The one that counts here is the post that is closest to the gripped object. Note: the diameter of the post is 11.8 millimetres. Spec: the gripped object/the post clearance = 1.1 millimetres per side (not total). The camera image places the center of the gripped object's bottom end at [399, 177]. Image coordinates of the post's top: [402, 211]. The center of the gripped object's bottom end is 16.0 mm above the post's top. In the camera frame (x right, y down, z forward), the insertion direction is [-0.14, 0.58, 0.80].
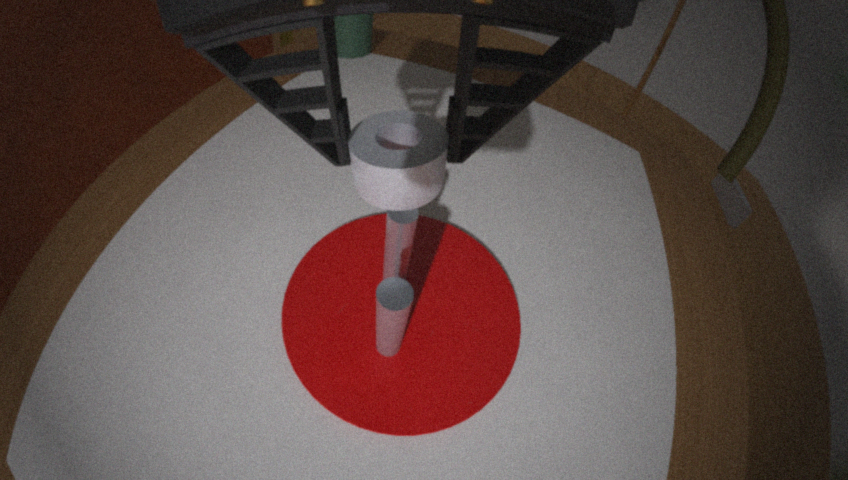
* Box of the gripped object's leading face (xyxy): [354, 150, 443, 211]
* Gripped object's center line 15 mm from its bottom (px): [398, 142]
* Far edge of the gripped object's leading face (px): [402, 150]
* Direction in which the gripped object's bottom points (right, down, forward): [-0.04, 0.57, 0.82]
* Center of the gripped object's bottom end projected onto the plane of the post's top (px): [395, 208]
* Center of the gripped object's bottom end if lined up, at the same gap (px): [407, 180]
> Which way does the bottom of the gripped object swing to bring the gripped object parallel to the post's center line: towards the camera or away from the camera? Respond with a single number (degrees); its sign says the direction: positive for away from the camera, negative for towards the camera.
-1
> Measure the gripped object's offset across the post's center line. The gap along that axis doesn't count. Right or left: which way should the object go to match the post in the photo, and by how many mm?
Right, 3 mm
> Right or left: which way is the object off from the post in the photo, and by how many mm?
Left, 3 mm
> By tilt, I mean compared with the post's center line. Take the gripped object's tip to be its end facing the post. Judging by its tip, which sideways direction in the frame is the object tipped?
Right
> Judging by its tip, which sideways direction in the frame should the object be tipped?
Left
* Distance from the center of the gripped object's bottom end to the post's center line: 3 mm
